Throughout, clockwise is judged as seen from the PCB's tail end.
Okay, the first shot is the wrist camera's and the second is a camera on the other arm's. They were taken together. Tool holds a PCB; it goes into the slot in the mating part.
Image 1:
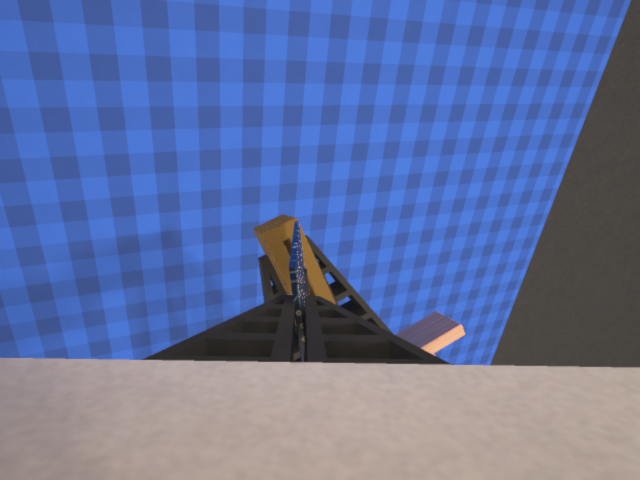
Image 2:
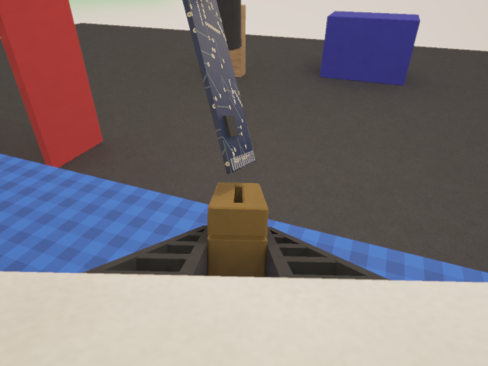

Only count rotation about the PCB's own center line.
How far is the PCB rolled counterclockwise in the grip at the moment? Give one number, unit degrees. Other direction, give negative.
+8
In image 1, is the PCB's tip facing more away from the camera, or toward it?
Away
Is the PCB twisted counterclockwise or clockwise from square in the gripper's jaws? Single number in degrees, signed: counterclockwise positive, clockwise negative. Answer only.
+8
